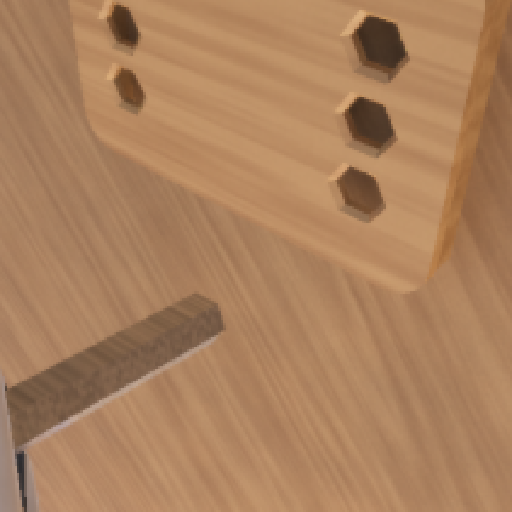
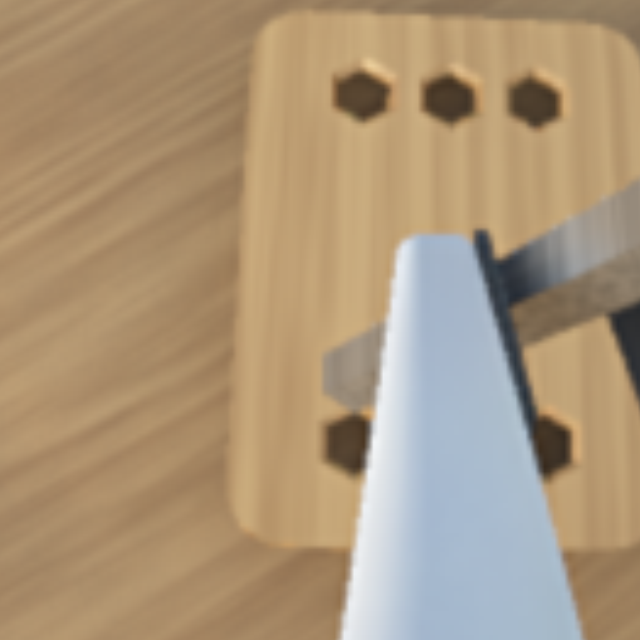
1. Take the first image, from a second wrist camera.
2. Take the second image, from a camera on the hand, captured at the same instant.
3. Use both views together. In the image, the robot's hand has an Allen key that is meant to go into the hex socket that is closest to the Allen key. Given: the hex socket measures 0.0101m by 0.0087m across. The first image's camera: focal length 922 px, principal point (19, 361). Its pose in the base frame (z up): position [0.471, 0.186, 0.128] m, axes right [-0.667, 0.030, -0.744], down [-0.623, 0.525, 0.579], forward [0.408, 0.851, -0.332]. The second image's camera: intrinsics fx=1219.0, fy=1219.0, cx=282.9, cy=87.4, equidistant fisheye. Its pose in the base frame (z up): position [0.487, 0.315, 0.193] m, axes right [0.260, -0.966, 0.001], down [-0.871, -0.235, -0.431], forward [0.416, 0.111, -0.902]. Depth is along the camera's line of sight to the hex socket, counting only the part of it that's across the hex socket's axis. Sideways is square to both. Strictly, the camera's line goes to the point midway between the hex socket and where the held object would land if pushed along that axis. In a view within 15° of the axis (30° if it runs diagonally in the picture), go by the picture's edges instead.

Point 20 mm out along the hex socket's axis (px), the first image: (283, 254)
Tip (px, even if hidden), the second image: (352, 375)
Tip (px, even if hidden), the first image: (205, 317)
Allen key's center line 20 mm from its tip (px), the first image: (124, 360)
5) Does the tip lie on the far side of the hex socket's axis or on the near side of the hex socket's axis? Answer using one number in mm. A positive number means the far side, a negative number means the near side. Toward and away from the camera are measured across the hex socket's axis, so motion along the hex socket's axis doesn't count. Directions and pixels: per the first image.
3.4
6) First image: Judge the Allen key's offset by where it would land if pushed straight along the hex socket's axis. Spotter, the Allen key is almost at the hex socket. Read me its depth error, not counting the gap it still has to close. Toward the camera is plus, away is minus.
-3.4 mm
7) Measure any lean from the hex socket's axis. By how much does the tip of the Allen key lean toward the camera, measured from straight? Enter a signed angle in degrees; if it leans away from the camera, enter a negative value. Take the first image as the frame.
-16°
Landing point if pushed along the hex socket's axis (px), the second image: (338, 427)
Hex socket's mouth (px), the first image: (355, 193)
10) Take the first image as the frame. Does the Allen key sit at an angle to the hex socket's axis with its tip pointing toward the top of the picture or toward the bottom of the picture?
Down
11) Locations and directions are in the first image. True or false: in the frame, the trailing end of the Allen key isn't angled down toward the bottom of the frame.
True
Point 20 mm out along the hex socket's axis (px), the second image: (365, 418)
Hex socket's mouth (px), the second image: (356, 441)
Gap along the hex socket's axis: 37.4 mm
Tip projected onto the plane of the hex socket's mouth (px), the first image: (344, 201)
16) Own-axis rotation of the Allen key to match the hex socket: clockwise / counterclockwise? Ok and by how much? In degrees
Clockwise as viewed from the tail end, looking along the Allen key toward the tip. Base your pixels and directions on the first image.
2 deg clockwise
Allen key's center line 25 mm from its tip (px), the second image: (439, 336)
